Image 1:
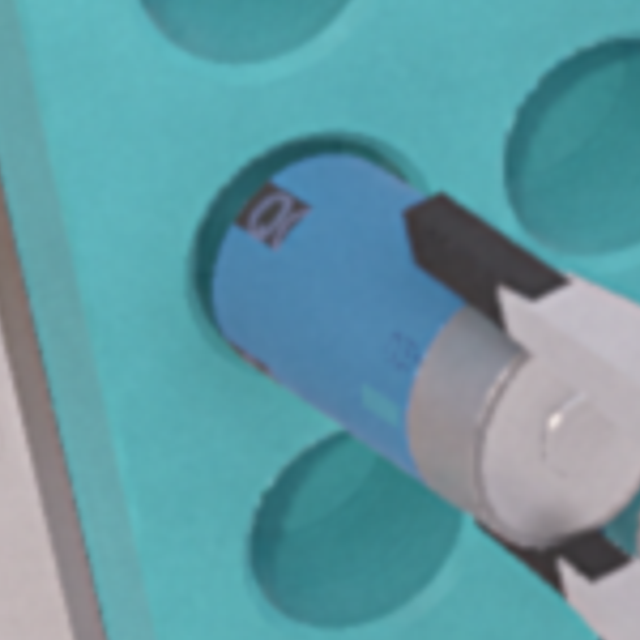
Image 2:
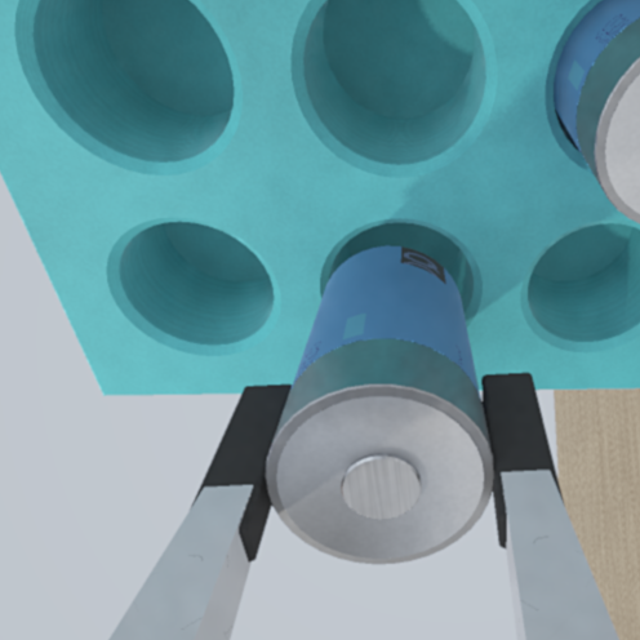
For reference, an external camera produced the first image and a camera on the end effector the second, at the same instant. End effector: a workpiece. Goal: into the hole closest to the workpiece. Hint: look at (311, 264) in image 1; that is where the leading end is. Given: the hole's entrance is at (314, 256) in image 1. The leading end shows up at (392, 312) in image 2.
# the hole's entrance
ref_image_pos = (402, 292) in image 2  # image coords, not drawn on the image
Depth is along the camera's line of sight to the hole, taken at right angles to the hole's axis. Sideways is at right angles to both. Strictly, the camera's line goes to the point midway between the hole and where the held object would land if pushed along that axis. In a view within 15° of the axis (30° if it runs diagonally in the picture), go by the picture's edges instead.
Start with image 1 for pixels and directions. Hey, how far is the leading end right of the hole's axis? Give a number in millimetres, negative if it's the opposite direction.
-1.0
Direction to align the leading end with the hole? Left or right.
right
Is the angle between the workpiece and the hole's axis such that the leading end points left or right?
left
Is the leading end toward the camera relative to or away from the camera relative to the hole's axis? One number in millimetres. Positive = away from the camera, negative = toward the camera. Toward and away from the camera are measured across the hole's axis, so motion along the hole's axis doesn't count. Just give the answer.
-3.0
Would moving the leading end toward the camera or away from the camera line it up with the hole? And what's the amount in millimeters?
away, 3.0 mm
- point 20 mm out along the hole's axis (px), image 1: (369, 317)
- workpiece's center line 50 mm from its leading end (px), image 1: (524, 399)
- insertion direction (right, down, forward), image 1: [-0.45, -0.44, 0.78]
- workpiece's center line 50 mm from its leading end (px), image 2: (384, 438)
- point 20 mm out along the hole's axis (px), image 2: (400, 343)
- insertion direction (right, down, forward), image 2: [-0.05, -0.62, 0.78]
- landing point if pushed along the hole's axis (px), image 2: (393, 299)
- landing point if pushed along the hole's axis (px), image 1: (297, 248)
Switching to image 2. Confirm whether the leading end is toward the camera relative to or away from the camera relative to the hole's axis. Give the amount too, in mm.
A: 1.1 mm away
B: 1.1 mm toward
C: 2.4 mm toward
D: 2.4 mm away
D
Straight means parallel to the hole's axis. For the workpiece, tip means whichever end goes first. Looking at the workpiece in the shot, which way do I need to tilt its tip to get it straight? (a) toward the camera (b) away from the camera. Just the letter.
a
